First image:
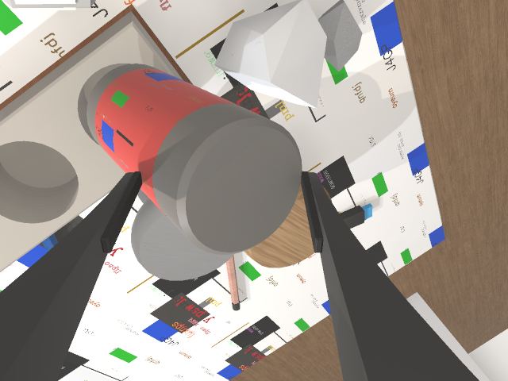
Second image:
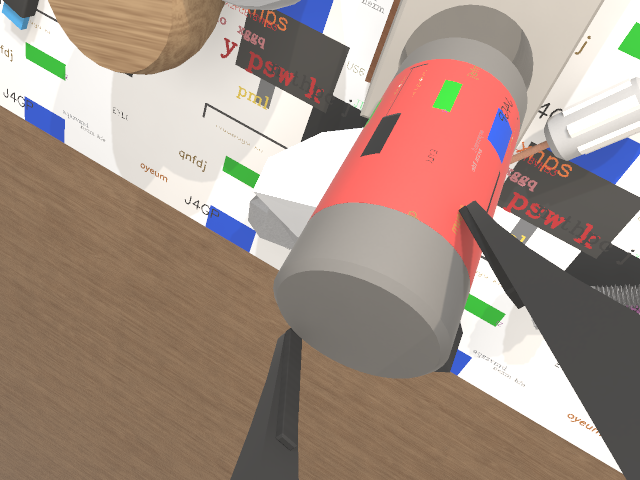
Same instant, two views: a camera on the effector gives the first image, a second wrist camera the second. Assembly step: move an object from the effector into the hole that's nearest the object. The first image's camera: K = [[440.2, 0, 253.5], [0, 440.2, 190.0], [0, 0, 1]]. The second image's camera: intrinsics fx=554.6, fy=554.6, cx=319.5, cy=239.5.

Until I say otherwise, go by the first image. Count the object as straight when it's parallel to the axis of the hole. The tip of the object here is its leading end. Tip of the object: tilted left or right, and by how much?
Left by 18°
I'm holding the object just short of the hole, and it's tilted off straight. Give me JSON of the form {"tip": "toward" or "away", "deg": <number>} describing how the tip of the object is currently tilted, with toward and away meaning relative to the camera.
{"tip": "away", "deg": 3}
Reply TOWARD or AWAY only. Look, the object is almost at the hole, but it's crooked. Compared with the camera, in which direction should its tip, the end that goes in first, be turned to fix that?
TOWARD
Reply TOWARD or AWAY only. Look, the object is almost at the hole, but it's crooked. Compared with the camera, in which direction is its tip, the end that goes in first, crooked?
AWAY
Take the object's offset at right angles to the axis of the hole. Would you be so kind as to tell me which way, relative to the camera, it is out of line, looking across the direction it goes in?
Toward the camera
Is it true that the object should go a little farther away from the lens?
Yes
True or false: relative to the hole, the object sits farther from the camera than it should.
False
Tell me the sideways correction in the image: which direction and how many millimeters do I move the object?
Left, 3.5 mm
